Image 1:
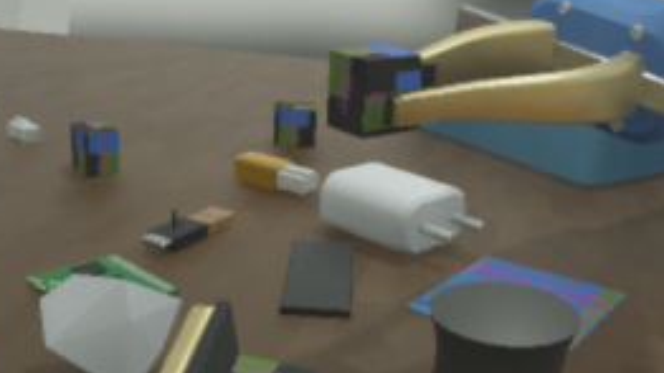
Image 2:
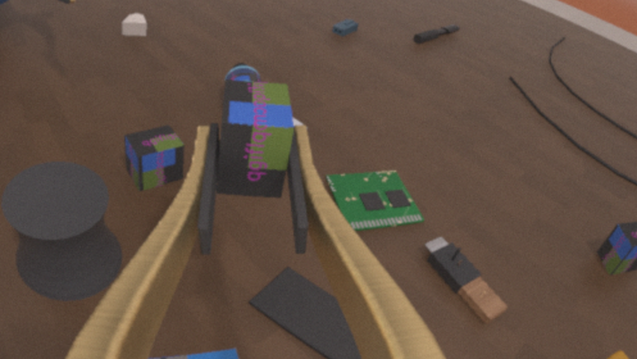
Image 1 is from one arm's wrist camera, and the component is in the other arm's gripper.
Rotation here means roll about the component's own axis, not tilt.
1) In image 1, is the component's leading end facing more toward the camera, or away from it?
toward
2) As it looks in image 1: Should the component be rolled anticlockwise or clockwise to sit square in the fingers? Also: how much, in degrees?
6 deg clockwise
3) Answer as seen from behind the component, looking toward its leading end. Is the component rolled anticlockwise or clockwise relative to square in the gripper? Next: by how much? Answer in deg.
6 deg clockwise
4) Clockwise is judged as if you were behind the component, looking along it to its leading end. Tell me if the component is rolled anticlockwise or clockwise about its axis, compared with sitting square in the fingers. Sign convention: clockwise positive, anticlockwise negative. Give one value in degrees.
6
